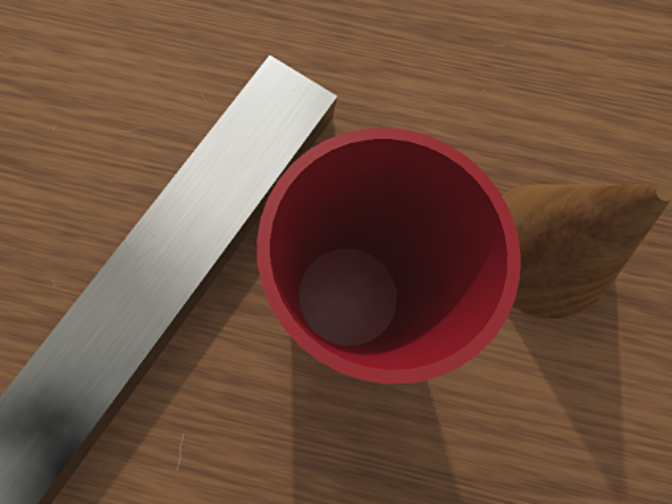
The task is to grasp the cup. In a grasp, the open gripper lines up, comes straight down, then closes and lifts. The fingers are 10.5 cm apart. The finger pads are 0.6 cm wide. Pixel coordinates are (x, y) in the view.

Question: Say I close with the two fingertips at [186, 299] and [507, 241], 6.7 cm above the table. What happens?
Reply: It's held firmly, and lifts cleanly.
